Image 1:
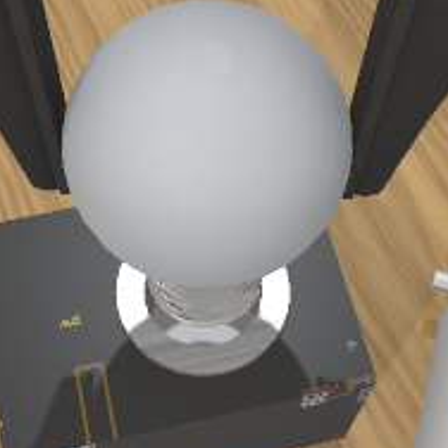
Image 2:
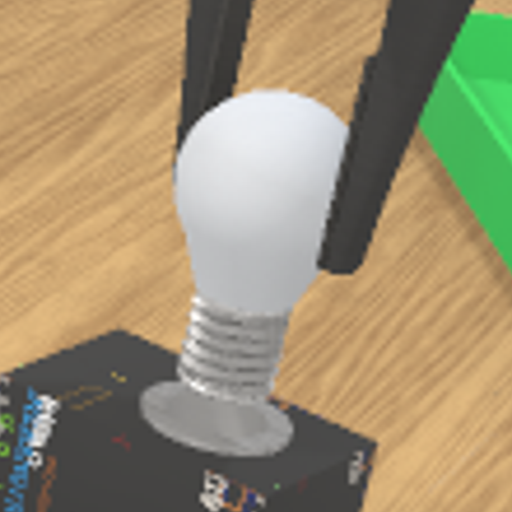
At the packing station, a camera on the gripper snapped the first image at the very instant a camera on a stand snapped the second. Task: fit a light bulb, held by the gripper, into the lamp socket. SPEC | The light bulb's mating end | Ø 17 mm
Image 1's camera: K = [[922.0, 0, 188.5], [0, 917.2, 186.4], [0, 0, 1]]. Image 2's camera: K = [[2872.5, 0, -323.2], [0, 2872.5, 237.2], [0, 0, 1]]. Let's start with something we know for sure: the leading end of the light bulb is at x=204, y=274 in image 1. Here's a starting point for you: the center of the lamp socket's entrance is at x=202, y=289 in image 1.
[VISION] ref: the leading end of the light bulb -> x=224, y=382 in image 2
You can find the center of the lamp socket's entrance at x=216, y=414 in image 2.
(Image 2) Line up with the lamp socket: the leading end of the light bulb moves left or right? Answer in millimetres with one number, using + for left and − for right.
0.0
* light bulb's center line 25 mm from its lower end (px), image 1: x=205, y=193
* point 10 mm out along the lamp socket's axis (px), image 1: x=202, y=262
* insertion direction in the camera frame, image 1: [0.01, 0.48, 0.88]
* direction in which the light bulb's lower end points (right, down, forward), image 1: [0.01, 0.47, 0.88]
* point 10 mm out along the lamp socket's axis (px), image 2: x=228, y=361
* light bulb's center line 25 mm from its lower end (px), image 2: x=255, y=248
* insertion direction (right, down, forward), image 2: [-0.13, 0.92, 0.37]
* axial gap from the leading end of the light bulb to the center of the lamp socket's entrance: 6.1 mm
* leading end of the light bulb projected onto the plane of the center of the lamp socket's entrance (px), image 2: x=216, y=414
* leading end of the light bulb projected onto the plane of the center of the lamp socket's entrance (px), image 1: x=204, y=290
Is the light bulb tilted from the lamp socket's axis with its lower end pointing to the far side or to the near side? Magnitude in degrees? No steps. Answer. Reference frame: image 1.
0°
